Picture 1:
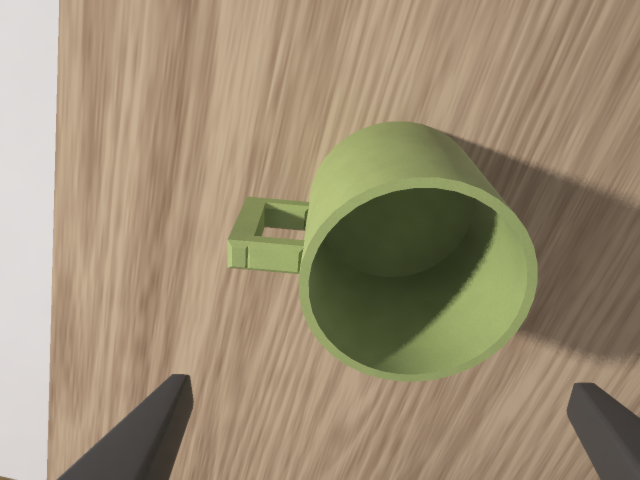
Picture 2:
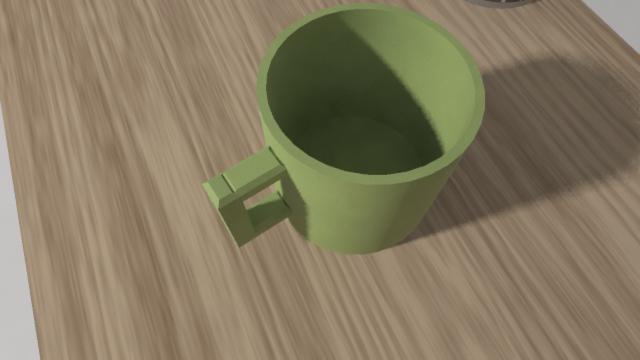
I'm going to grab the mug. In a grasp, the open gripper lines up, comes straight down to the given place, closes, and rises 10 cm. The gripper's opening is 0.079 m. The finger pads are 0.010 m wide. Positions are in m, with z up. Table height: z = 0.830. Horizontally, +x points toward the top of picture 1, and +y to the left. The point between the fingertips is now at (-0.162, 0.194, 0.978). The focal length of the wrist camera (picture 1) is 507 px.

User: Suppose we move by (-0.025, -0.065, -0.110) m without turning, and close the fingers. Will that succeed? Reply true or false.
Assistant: true
